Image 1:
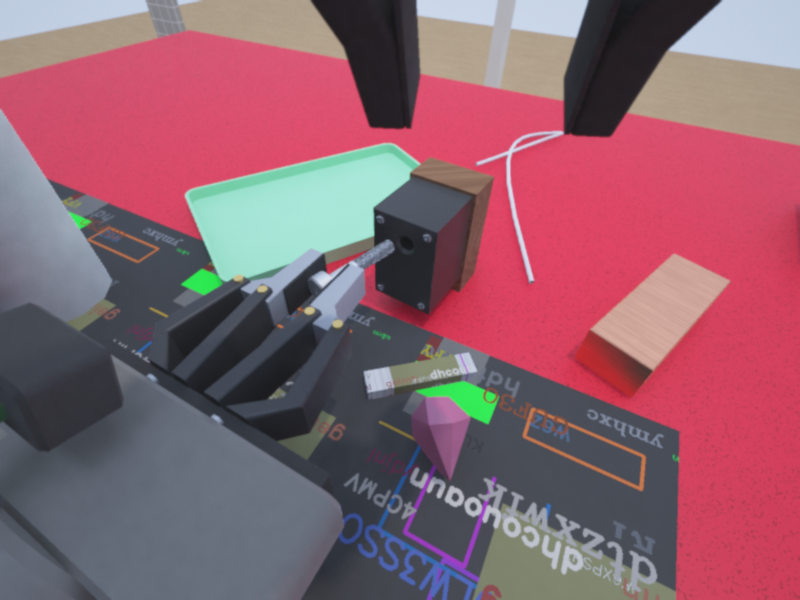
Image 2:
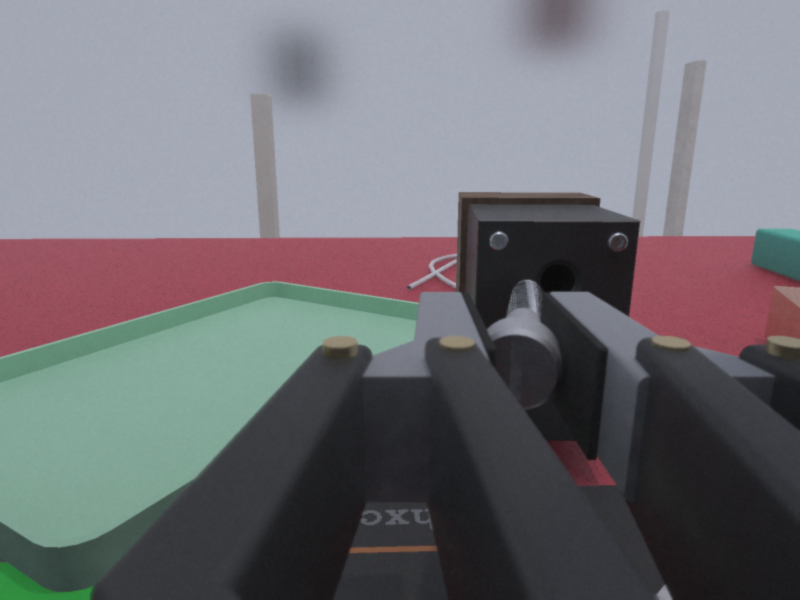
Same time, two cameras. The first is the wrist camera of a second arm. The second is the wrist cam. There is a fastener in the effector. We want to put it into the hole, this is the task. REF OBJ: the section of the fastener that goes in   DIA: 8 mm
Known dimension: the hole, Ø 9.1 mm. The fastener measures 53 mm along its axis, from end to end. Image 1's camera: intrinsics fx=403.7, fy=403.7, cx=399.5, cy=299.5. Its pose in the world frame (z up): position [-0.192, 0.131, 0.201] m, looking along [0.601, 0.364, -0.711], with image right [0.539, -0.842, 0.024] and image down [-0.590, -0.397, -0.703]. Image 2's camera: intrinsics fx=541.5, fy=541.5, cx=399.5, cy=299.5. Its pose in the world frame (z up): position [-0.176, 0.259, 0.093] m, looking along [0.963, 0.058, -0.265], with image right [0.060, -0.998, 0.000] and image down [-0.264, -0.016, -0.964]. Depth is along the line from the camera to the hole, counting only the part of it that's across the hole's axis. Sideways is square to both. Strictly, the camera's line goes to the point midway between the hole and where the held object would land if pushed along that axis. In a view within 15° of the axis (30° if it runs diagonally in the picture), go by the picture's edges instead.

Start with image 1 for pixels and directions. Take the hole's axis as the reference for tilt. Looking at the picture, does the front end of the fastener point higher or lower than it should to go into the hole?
lower

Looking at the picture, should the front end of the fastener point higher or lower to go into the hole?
higher

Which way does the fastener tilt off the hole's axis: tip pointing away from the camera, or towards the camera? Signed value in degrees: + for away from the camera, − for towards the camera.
-7

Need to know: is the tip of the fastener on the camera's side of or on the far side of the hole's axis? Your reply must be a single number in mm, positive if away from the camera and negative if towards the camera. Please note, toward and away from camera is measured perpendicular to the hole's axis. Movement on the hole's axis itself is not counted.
7

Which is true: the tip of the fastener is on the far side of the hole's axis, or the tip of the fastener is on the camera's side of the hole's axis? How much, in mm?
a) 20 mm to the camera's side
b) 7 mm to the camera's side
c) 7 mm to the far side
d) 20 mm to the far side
c
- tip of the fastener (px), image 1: [389, 245]
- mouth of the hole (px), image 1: [405, 245]
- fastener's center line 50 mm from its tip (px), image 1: [321, 288]
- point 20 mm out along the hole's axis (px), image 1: [385, 263]
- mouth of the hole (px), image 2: [559, 282]
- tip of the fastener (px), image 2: [527, 294]
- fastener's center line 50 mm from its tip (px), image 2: [517, 364]
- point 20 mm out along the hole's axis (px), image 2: [578, 302]
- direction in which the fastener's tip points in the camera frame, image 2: [0.25, -0.26, 0.93]
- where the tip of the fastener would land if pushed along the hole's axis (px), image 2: [525, 291]
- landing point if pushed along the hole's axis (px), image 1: [392, 243]

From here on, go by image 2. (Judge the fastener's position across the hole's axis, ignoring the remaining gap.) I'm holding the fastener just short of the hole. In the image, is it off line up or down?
down

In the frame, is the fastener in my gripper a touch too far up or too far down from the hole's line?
down

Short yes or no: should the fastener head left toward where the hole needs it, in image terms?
No

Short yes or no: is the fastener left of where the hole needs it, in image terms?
Yes
